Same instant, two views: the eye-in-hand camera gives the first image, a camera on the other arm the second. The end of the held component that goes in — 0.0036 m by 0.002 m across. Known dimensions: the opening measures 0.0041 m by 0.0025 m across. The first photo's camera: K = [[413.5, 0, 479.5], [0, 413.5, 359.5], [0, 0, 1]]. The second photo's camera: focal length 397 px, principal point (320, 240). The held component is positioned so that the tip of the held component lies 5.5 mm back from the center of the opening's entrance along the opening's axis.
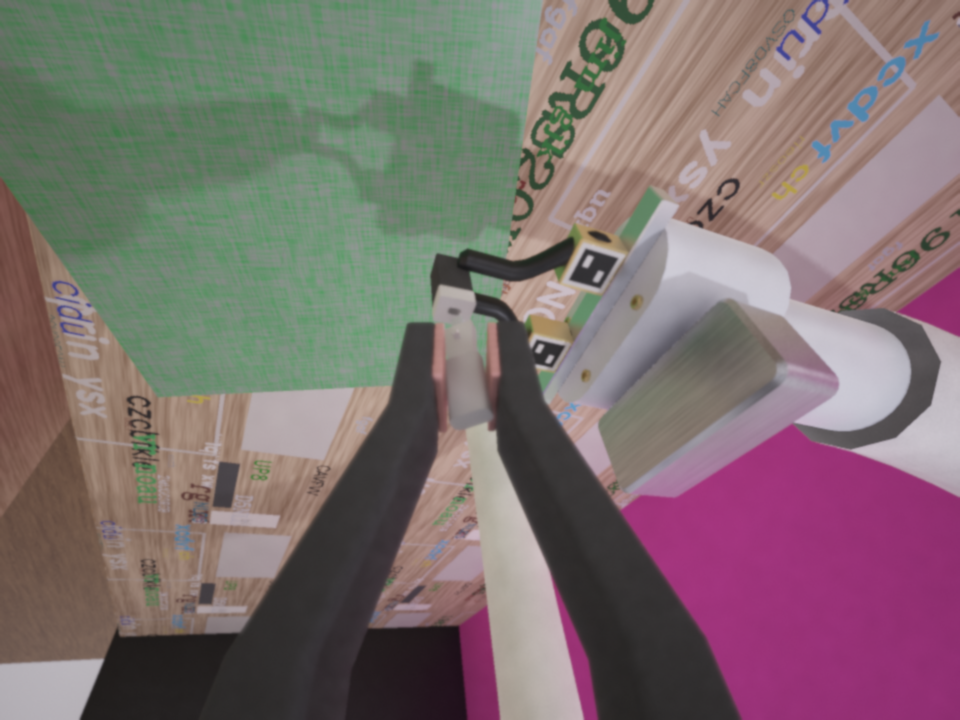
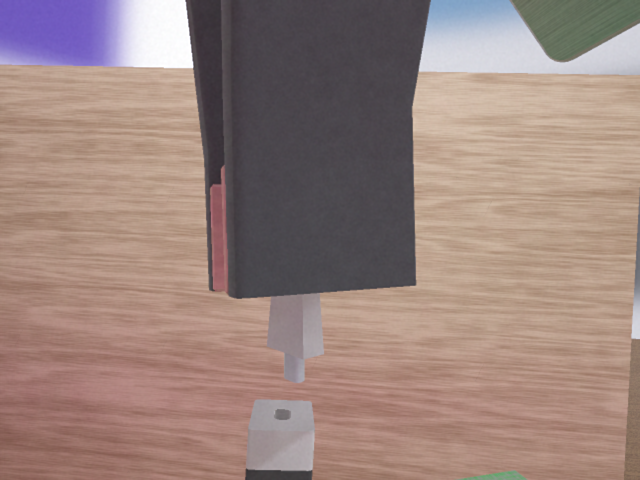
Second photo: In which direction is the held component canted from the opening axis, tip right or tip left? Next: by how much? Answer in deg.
3 degrees right
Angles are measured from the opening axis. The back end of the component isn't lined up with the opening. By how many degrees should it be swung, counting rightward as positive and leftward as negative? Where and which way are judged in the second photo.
+3°
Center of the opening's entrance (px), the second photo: (282, 414)
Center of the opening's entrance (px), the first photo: (454, 311)
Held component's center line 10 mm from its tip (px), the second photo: (294, 315)
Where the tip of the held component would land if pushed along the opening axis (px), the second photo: (292, 414)
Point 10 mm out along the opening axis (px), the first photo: (457, 332)
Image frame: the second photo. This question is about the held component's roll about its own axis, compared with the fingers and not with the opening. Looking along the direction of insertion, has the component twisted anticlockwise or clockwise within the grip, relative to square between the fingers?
anticlockwise
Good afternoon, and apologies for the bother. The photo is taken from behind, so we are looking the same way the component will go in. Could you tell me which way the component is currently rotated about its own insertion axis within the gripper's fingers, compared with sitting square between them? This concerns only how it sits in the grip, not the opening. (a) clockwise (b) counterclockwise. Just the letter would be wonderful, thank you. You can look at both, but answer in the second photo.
b
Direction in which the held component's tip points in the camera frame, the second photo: [-0.01, 1.00, 0.01]
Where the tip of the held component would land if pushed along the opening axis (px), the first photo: (455, 307)
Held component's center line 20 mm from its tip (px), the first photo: (464, 370)
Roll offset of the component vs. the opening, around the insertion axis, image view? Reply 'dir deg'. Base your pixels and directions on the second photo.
ccw 39
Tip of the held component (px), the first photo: (457, 319)
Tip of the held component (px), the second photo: (294, 379)
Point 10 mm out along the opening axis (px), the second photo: (286, 350)
